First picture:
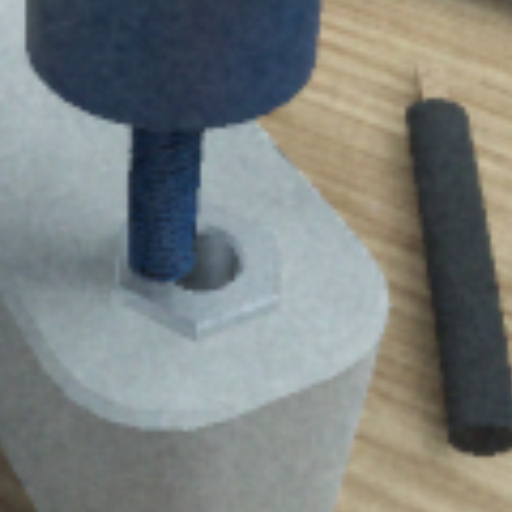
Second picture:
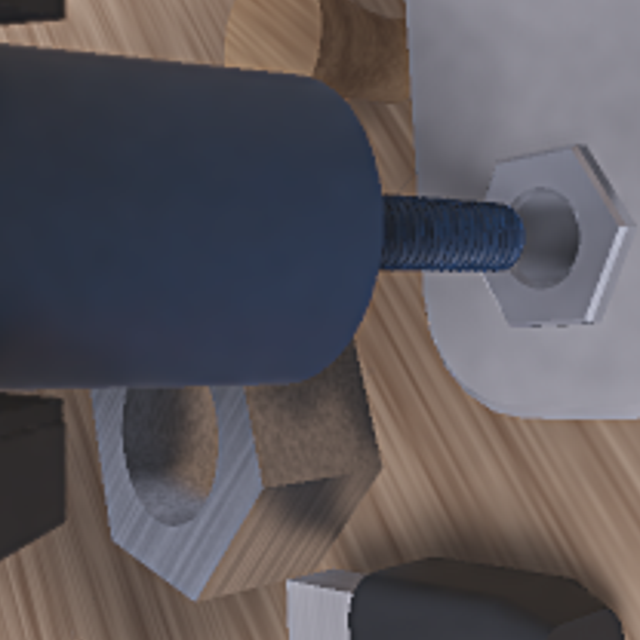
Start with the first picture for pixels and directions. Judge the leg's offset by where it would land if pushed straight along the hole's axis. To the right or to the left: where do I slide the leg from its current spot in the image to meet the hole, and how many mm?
To the right, 3 mm
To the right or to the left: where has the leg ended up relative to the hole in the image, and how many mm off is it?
To the left, 3 mm
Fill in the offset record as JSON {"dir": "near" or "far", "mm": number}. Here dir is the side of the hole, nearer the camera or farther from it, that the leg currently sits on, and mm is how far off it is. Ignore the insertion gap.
{"dir": "near", "mm": 2}
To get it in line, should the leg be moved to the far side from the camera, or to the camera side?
To the far side from the camera, 2 mm.
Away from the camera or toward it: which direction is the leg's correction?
Away from the camera.
